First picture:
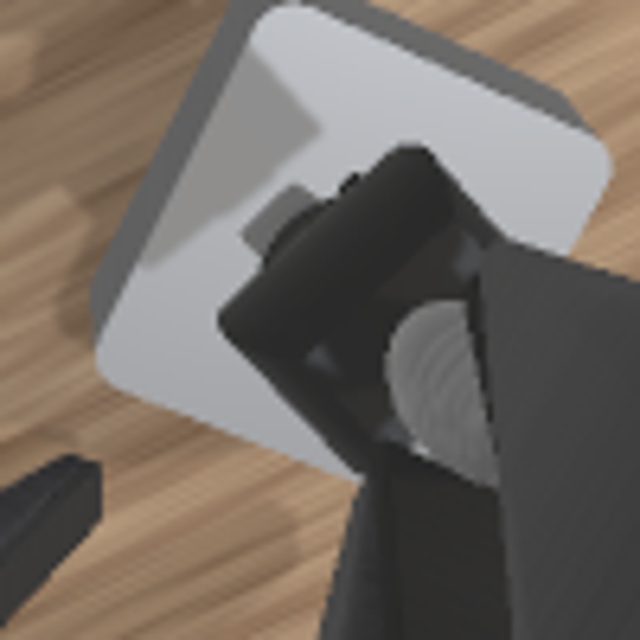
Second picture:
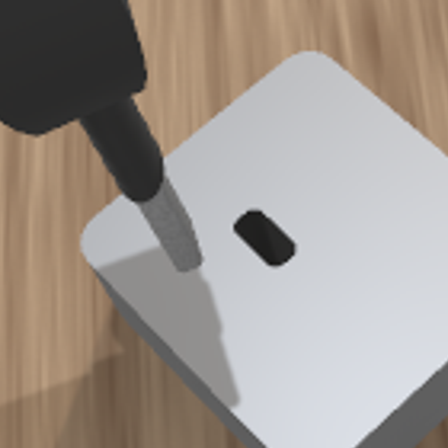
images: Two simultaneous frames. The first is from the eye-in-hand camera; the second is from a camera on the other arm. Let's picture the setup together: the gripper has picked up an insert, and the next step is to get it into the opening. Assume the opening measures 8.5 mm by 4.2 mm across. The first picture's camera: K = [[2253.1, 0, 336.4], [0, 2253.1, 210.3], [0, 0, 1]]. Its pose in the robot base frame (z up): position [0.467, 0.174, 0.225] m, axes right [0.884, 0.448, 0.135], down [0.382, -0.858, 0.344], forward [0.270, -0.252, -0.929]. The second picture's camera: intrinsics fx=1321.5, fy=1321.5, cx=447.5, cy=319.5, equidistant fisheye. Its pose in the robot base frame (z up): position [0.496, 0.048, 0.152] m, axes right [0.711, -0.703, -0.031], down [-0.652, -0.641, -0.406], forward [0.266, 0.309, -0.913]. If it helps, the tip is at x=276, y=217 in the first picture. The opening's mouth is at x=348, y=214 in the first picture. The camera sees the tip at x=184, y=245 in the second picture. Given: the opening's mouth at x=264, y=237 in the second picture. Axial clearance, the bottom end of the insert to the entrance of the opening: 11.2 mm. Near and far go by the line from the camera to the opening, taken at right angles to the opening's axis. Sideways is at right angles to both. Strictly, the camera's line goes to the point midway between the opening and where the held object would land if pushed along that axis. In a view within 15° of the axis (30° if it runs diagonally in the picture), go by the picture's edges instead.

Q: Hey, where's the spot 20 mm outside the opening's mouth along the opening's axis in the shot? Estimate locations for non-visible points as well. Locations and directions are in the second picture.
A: x=235, y=149

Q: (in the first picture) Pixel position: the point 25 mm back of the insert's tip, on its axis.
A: x=335, y=266

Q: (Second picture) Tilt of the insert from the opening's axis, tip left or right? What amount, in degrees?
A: 5 degrees right

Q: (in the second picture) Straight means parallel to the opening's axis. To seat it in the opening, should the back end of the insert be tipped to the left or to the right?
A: right

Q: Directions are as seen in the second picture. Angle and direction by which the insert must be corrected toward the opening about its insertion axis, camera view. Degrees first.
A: 24° counterclockwise

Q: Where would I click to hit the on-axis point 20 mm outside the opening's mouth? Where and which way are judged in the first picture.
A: x=379, y=289

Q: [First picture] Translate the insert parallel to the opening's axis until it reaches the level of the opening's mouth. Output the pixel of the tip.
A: x=263, y=178

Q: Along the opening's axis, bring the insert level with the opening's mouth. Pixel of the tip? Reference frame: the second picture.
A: x=204, y=290

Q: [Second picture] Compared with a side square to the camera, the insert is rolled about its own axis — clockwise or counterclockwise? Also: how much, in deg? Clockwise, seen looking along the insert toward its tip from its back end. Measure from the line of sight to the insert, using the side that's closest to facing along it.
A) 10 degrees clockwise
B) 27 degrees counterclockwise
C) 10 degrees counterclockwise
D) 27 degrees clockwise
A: A

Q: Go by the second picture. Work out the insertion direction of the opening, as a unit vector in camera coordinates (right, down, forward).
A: [0.03, 0.41, 0.91]

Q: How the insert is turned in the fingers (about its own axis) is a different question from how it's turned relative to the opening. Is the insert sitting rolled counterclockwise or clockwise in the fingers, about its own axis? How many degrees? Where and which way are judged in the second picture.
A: 24 degrees clockwise

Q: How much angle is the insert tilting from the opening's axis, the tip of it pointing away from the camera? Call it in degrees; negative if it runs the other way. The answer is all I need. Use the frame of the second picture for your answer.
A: -11

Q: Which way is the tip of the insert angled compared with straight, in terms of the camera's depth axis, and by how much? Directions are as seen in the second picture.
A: Toward the camera, 11°

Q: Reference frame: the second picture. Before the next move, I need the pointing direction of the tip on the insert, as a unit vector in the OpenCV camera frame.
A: [0.18, 0.53, 0.83]

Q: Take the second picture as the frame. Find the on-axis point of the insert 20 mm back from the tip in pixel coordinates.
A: x=117, y=128

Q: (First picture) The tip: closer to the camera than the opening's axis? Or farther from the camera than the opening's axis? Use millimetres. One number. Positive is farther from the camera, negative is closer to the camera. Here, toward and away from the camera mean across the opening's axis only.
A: -6.7

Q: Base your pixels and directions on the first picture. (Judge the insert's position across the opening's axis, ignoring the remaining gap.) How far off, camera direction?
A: 6.7 mm too close to the camera.
